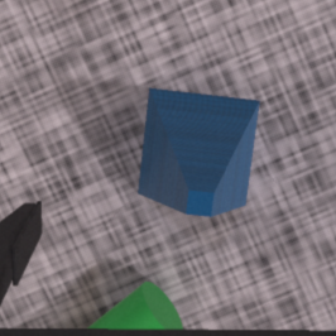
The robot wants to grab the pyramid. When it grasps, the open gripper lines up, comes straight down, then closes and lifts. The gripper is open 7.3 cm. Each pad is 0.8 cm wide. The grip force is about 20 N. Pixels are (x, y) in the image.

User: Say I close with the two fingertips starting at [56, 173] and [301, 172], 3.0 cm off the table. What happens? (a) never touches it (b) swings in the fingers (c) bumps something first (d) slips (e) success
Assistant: e
